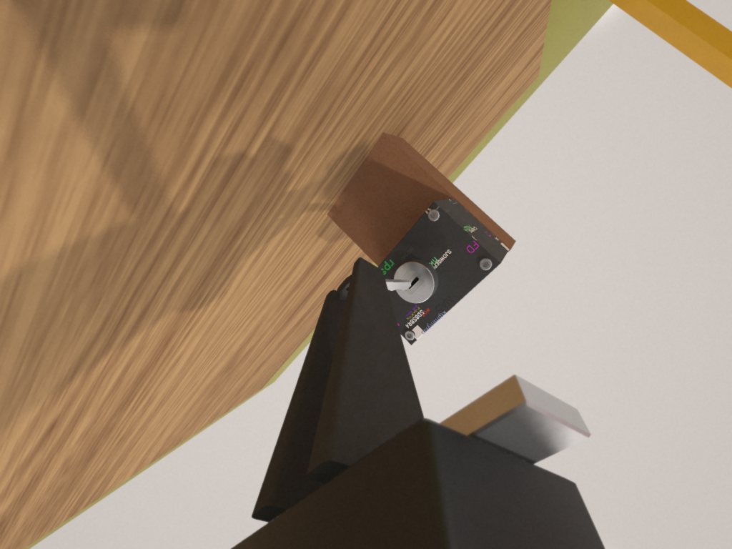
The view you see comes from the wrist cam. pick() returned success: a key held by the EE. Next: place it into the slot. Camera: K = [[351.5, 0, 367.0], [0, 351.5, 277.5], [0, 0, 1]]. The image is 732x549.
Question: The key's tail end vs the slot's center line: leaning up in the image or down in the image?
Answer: up
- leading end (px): [408, 286]
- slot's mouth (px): [413, 283]
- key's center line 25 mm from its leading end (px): [380, 286]
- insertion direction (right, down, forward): [0.45, -0.23, 0.86]
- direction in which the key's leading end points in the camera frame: [0.67, 0.02, 0.74]
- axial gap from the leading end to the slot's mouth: 7.6 mm
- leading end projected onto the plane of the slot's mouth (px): [412, 283]
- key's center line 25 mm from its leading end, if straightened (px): [391, 298]
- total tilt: 21°
